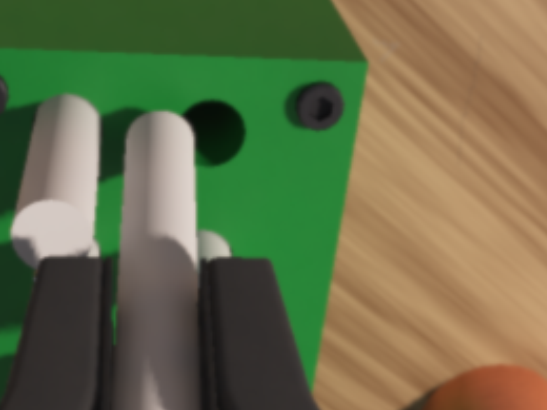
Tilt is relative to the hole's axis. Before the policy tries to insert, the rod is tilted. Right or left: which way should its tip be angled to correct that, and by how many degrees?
Left, 3 degrees

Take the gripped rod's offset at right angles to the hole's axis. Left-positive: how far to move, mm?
-7 mm

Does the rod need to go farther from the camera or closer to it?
Farther from the camera, by 1 mm.

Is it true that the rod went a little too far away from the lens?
No

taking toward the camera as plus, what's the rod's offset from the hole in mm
+1 mm

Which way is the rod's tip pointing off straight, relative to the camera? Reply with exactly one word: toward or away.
toward
